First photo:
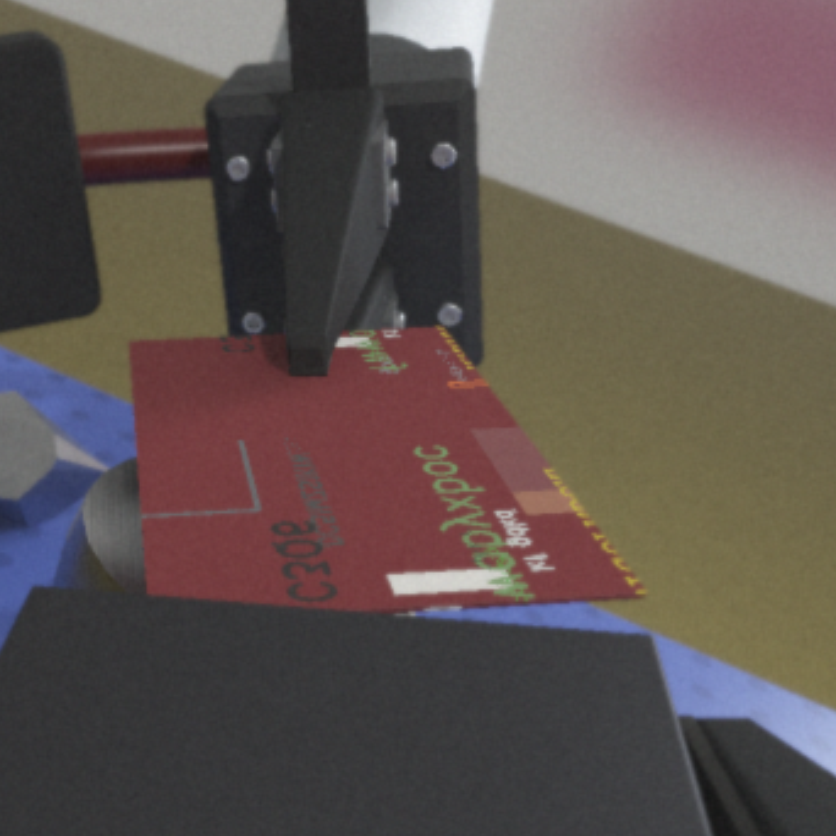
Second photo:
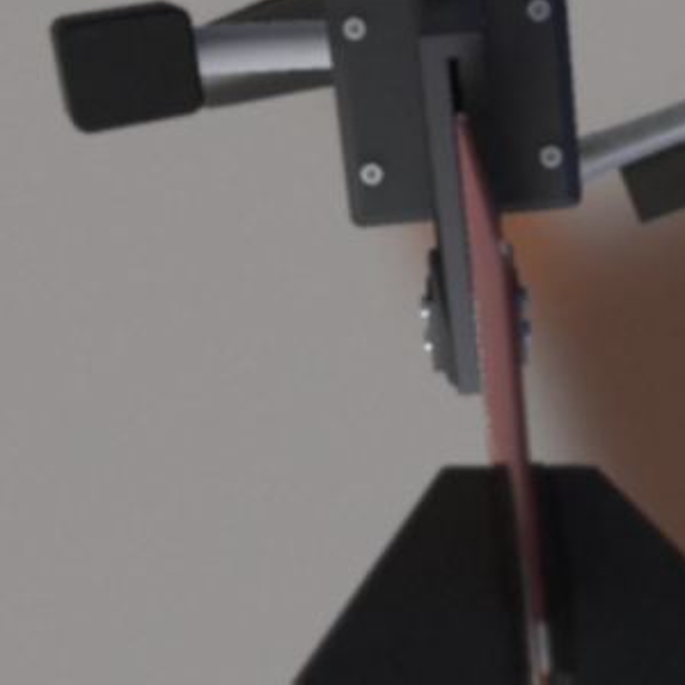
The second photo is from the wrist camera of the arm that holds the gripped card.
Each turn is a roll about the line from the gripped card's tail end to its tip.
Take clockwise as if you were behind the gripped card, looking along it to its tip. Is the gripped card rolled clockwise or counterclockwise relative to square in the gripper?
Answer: Counterclockwise
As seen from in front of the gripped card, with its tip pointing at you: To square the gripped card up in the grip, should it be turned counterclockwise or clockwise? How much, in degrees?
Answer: Counterclockwise, 5 degrees
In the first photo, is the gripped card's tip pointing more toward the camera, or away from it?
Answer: Toward
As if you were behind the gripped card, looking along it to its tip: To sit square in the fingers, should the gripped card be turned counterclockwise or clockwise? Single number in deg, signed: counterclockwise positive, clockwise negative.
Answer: -5
